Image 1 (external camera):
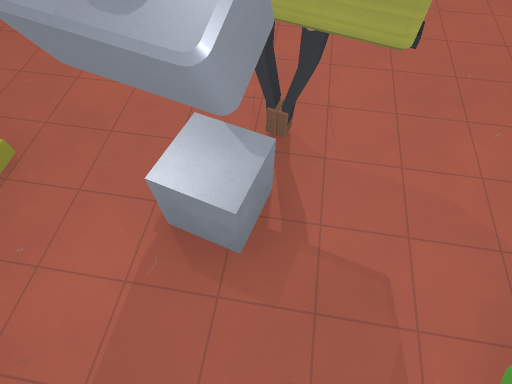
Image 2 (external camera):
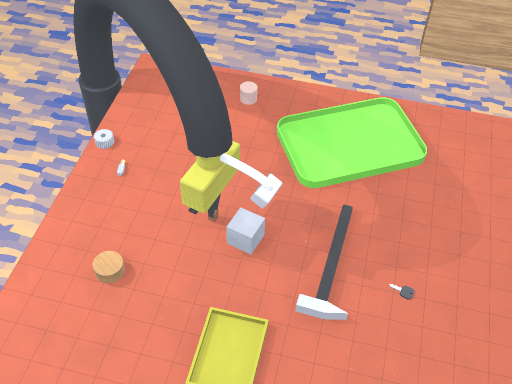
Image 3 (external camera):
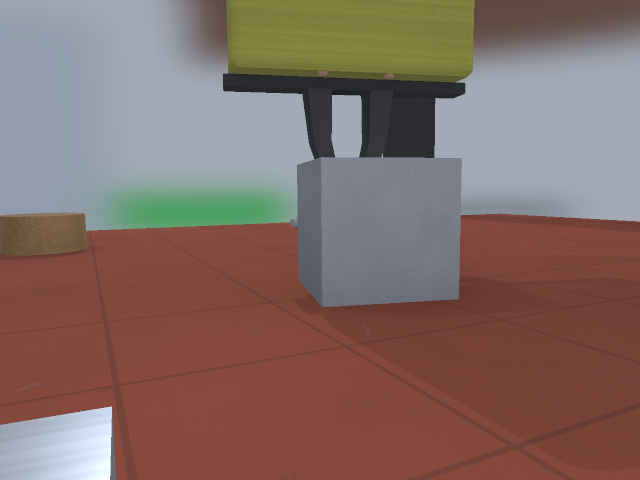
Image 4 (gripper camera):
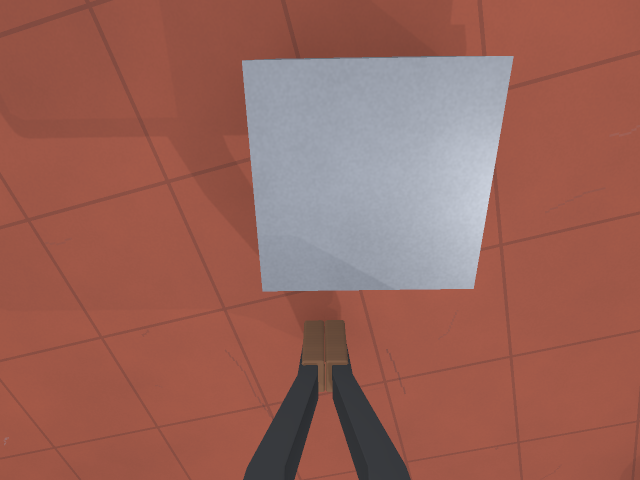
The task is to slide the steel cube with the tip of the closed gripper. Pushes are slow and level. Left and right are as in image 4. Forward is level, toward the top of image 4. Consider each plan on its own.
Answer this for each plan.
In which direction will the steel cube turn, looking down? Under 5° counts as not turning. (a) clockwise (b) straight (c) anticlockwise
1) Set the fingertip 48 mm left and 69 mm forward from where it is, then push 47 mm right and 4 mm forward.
b
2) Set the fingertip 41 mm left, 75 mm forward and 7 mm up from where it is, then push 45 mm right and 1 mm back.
b
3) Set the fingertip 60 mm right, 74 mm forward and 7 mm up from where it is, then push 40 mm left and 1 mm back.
b
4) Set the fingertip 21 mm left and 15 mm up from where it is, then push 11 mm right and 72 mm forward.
a
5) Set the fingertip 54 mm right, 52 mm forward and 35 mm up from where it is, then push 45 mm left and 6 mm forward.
a
